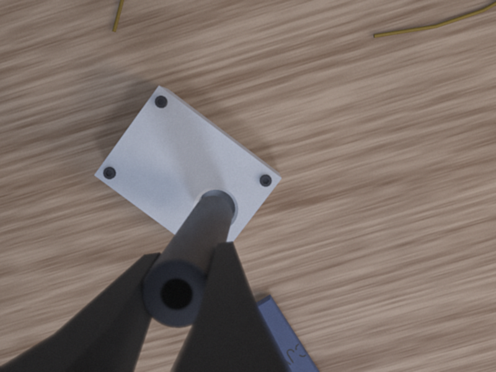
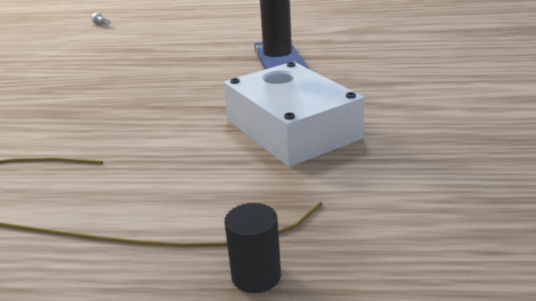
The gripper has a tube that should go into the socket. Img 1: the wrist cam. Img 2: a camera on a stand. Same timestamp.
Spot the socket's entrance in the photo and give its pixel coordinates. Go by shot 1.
(215, 209)
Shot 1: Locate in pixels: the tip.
(212, 215)
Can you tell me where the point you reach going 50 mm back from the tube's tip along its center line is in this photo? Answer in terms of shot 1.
(202, 238)
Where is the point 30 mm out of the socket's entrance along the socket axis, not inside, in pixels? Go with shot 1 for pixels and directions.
(210, 220)
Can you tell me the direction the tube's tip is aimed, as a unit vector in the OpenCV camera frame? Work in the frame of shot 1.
[0.02, -0.12, 0.99]
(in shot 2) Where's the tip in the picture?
(277, 52)
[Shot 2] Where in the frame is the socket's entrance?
(278, 77)
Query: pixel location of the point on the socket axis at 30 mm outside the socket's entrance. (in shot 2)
(276, 31)
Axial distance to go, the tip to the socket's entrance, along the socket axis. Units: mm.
16.7 mm
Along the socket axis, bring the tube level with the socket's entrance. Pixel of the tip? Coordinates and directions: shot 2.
(278, 77)
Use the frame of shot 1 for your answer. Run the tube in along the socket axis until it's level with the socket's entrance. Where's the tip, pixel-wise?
(215, 209)
